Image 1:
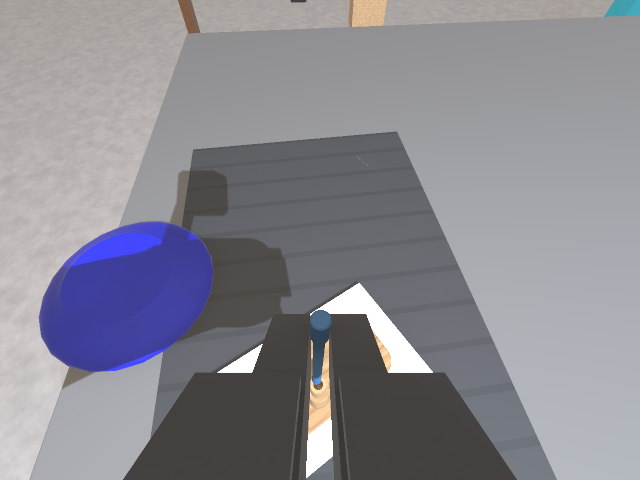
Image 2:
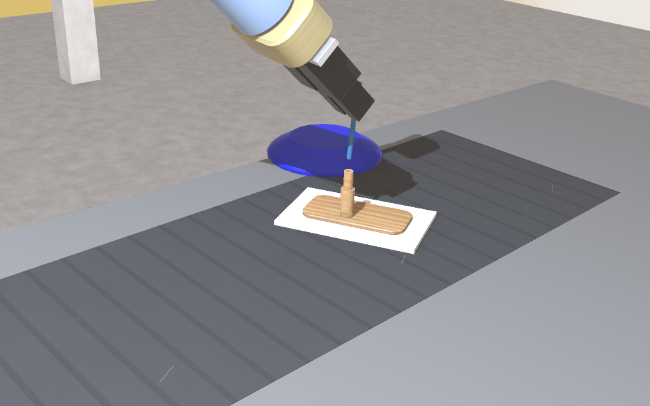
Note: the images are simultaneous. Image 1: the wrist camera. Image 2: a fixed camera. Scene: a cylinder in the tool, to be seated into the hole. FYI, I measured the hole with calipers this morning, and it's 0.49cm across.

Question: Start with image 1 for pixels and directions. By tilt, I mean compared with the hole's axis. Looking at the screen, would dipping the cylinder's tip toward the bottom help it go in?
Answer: No

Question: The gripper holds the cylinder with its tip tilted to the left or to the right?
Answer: The tip is tilted to the left.

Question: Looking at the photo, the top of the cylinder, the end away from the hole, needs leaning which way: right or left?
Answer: left
